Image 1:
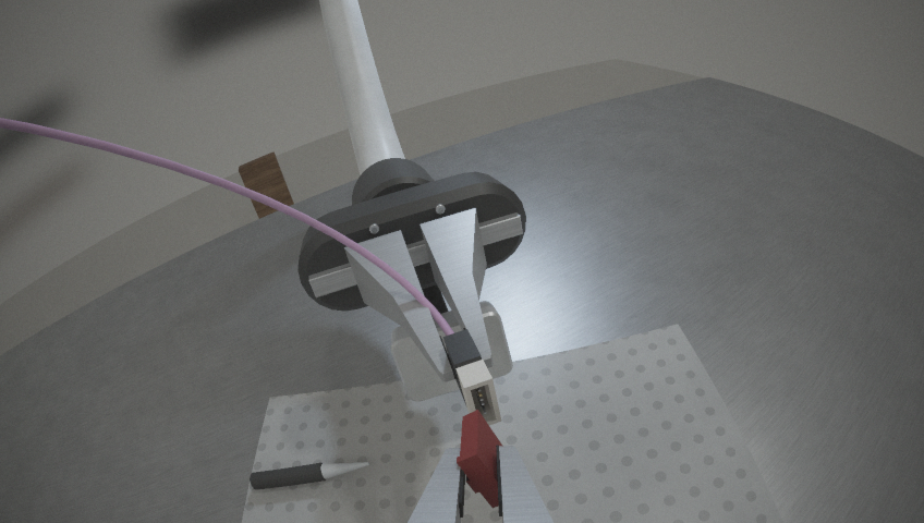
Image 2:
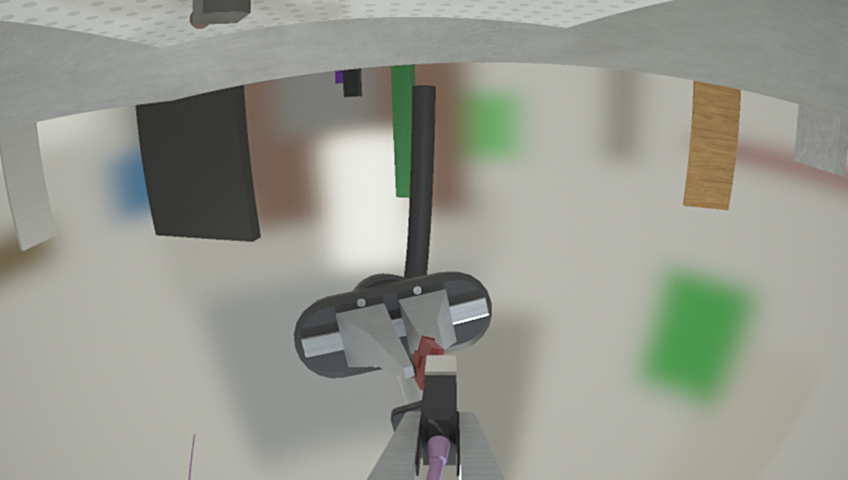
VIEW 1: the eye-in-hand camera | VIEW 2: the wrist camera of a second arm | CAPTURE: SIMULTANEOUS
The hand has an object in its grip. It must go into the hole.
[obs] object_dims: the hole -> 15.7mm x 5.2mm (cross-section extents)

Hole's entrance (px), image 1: (483, 405)
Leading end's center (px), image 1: (484, 432)
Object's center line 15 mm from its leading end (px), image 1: (485, 469)
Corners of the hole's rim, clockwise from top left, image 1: (470, 390), (488, 384), (496, 419), (480, 425)
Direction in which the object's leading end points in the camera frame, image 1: [0.04, -0.23, 0.97]
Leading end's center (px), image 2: (432, 370)
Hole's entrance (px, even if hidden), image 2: (441, 382)
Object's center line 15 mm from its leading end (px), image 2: (424, 360)
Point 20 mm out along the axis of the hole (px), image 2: (443, 350)
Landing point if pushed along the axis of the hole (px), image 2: (431, 392)
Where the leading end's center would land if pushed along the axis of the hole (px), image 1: (471, 401)

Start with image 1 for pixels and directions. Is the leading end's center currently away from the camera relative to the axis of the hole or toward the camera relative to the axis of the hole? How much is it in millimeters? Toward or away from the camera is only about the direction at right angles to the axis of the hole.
Toward, 3.8 mm

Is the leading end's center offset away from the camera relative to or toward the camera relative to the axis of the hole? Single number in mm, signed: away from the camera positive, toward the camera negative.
-3.8

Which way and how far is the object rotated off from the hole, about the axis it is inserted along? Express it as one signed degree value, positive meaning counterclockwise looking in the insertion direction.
+17°

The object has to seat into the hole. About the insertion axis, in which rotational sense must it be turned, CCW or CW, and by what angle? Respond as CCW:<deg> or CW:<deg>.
CW:17

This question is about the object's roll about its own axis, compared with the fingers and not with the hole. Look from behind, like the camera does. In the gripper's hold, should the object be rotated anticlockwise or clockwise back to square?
It should be rotated clockwise by 27 degrees.

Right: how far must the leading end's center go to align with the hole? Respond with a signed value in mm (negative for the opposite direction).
2.8

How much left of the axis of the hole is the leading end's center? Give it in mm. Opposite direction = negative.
2.8

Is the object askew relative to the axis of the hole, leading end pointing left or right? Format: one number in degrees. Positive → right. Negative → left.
12

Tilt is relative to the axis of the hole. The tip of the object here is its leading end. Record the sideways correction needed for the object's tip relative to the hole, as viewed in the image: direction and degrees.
Left, 12°

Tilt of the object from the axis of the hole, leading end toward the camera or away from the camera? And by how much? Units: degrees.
Away, 18°
